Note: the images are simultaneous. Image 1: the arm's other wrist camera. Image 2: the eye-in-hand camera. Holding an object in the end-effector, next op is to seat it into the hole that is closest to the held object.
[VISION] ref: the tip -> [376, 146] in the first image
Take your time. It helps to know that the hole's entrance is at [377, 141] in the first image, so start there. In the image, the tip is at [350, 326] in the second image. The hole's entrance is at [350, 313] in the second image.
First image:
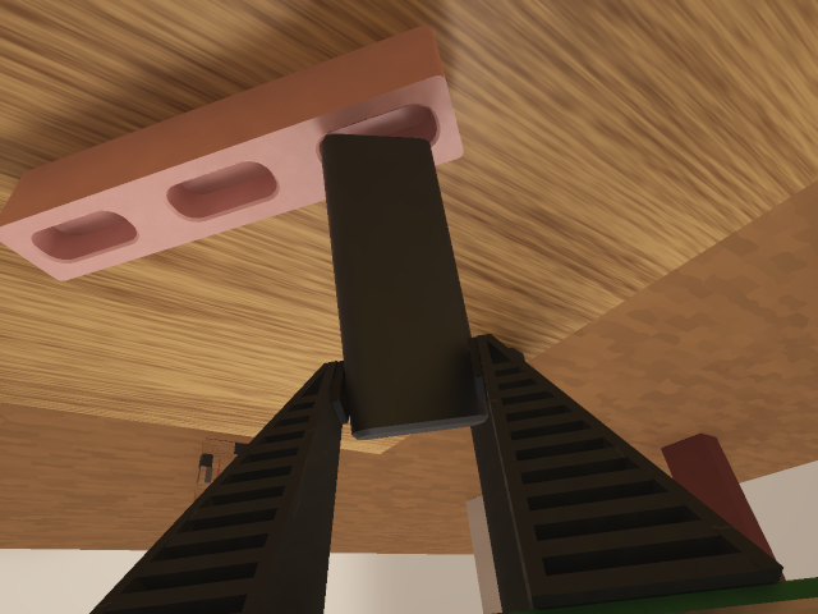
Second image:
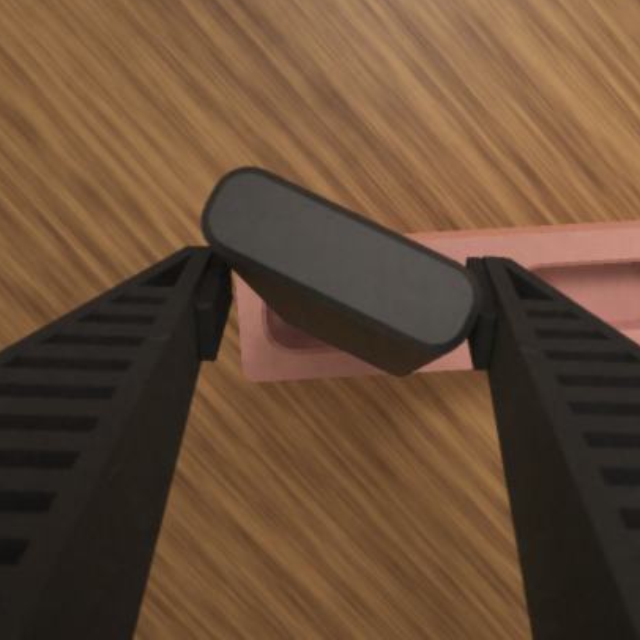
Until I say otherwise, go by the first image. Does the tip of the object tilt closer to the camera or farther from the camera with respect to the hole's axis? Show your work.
If it were straight, the object would be seen about 35° from end-on
It's seen about 50° from end-on
Its tail end leans 50 - 35 = 15° farther from the camera, so its tip points closer to the camera
Final answer: Closer
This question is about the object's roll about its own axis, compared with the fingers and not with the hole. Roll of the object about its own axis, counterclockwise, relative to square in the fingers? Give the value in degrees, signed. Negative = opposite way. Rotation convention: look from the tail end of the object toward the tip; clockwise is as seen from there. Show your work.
Across its tip, its midline runs from [324, 143] to [425, 148]
Square in the fingers, that would run from [326, 158] to [426, 133]
So it's rolled about 24° clockwise
Final answer: -24
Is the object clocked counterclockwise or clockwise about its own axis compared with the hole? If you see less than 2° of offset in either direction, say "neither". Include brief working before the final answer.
Across its tip, its midline runs from [324, 143] to [425, 148]
Matched to the hole, that would run from [328, 161] to [425, 130]
So it's rolled about 30° clockwise
Final answer: Clockwise
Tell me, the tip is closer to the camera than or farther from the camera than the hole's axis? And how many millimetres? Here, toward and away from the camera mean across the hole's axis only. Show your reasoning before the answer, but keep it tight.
Tip at [376, 146], hole at [377, 141]
Gap along the axis ≈ 5.6 mm
Pushed straight in, it lands at [375, 136]
Its miss has a component of 5.5 px closer to the camera
Scale that way ≈ 2.48 px/mm
Offset = 5.5 / 2.48 = 2.2 mm
Final answer: Closer, 2.2 mm
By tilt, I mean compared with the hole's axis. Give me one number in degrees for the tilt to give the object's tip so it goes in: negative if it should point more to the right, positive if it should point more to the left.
-3°
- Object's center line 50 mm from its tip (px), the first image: [397, 277]
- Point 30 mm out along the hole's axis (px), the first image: [383, 199]
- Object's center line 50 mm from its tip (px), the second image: [347, 301]
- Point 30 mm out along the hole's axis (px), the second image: [348, 334]
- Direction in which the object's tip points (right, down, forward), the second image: [-0.01, 0.16, 0.99]
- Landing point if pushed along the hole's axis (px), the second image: [351, 322]
